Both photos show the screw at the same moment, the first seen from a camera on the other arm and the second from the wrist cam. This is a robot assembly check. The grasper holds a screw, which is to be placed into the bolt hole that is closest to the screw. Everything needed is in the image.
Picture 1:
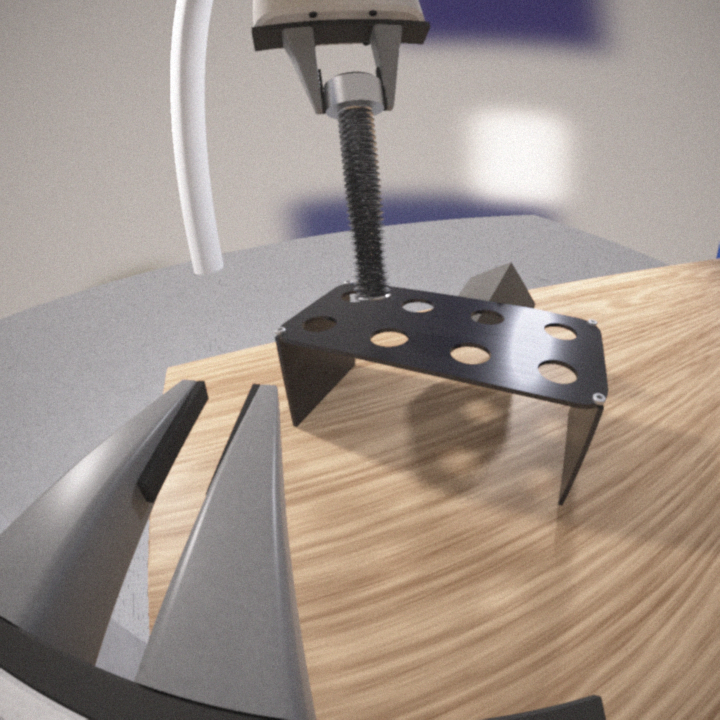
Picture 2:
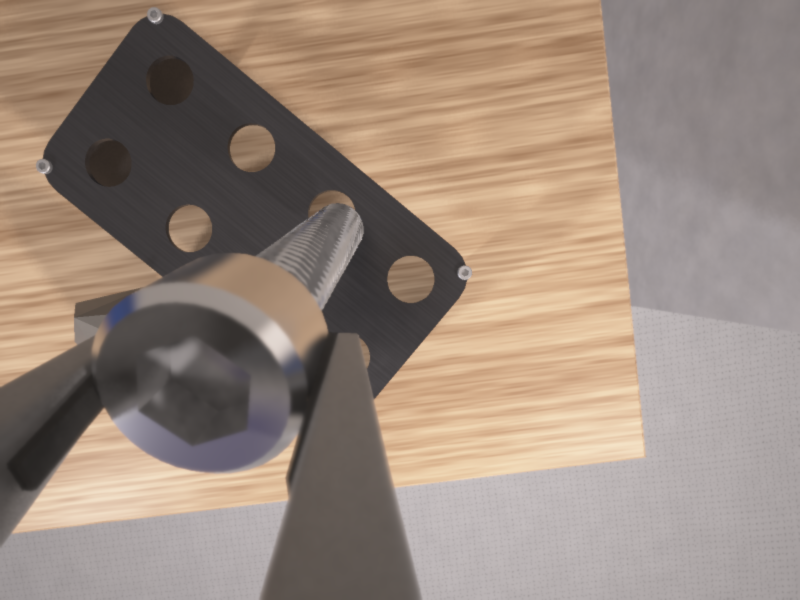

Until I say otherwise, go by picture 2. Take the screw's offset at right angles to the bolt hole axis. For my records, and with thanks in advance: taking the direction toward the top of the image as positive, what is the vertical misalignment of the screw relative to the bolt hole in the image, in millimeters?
-7.8 mm
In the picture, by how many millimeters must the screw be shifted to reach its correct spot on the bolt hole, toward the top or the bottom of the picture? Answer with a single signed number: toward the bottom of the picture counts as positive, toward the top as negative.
-7.8 mm
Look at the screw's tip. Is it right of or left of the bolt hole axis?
right
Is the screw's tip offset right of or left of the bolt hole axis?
right
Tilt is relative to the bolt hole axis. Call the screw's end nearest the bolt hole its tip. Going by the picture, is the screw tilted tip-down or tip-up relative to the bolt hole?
tip-up
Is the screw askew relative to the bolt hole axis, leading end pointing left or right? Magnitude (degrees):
1° right
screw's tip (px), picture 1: (372, 298)
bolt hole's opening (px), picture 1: (389, 336)
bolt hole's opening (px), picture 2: (331, 214)
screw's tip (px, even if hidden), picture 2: (339, 227)
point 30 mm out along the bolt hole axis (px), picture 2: (318, 203)
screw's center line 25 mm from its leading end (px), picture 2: (326, 241)
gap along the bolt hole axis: 20.3 mm
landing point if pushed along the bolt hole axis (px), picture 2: (346, 231)
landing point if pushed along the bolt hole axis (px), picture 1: (374, 332)
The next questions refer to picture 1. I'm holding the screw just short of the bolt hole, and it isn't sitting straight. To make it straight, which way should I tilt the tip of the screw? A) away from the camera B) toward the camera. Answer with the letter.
A
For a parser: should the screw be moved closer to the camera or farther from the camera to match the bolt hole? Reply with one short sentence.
It should be moved closer to the camera.
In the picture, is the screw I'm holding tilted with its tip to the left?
No
